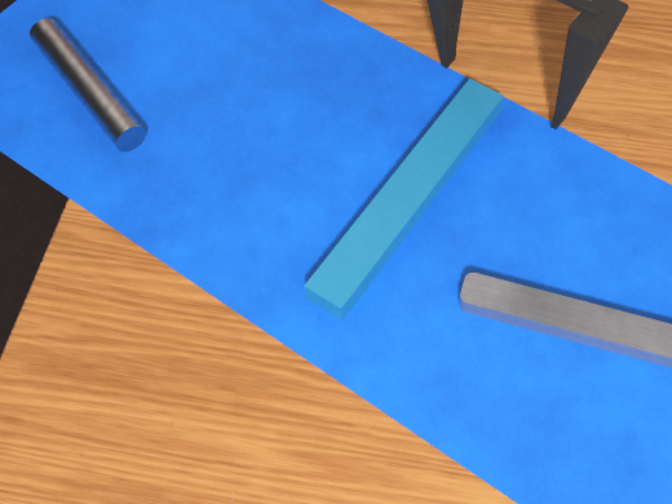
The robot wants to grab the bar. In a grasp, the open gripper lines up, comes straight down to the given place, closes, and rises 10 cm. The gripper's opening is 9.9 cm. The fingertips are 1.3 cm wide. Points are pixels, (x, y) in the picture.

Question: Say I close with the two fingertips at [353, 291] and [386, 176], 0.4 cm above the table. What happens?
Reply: A finger hits the bar on the way in.
